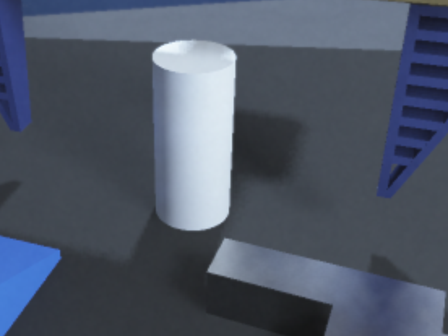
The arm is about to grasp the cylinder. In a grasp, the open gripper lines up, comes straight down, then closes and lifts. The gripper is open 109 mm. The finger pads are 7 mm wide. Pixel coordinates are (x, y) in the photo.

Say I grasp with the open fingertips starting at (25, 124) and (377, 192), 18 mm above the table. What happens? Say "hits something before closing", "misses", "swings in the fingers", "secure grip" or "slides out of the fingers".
secure grip
